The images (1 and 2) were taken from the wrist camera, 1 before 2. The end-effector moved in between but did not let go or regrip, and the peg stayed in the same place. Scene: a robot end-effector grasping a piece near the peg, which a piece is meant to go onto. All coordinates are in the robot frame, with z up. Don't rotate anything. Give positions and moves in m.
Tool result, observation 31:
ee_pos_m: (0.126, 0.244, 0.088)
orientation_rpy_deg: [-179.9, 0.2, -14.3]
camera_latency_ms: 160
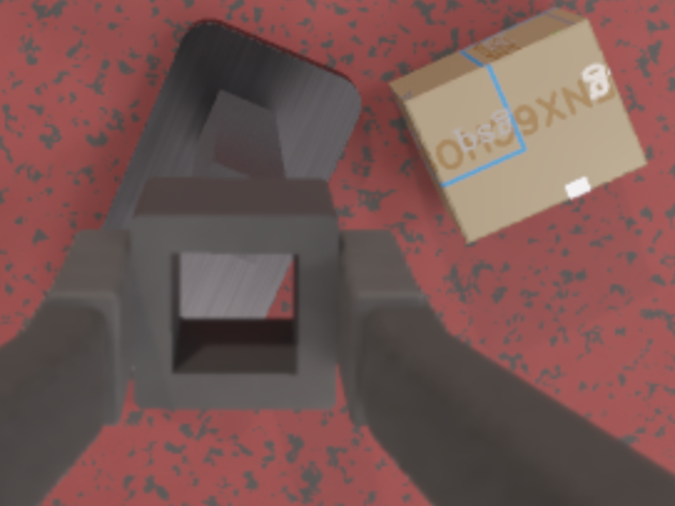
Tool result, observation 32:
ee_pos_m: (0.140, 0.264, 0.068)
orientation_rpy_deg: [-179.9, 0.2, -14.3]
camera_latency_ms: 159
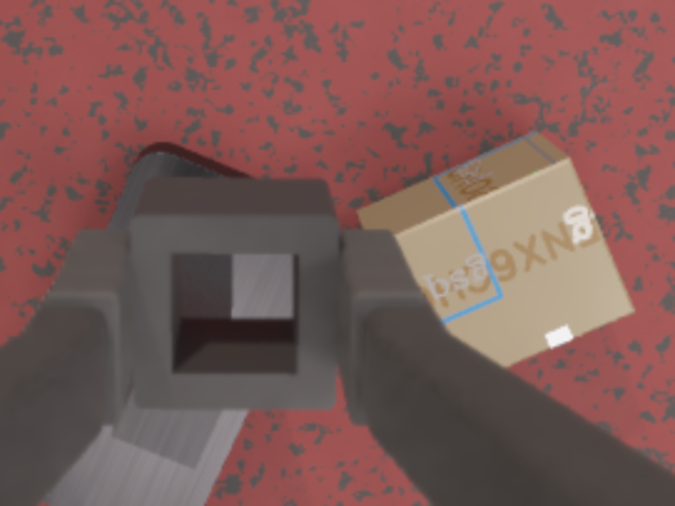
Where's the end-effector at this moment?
(0.140, 0.264, 0.068)

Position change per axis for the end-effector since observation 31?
(0.014, 0.020, -0.020)

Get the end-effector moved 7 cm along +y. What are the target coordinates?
(0.140, 0.334, 0.068)
